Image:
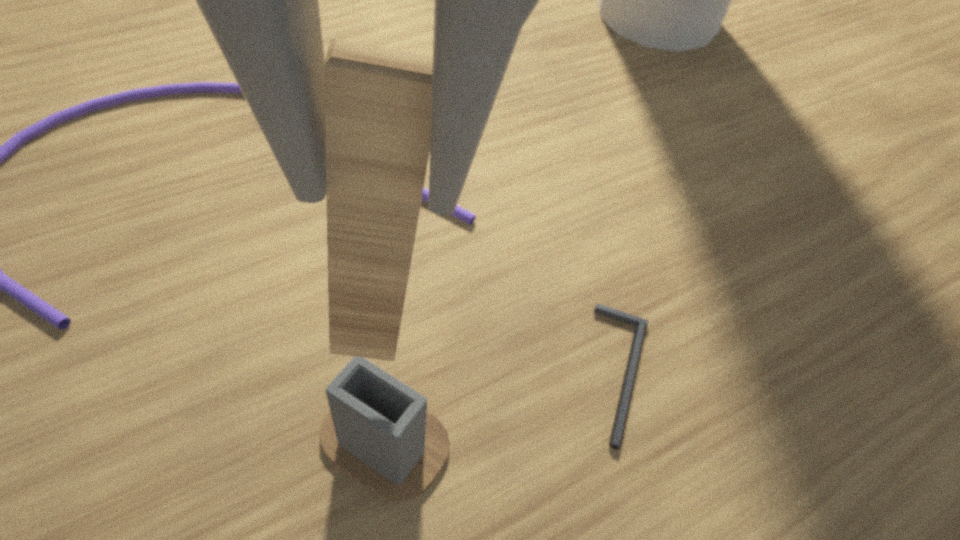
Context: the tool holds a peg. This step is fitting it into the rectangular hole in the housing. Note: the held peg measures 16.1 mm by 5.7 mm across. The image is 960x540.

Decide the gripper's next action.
Tilt the peg's top 5 deg left and 3 deg farther from the camera, pivoting on its tip. Turn it 30 deg clockwise, as seen from its top. Shift the peg 2.0 mm right and 6.8 mm closer to the camera. Then push it straight in.

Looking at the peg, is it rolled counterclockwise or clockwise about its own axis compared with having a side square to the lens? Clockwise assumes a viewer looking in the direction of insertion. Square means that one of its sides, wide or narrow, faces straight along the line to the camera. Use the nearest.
Clockwise
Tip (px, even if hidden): (363, 348)
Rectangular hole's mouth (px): (376, 394)
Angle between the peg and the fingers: 6 deg
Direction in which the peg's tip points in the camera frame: [-0.19, 0.56, 0.81]
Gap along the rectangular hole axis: 12.6 mm
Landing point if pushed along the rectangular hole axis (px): (366, 372)
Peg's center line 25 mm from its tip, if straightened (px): (357, 292)
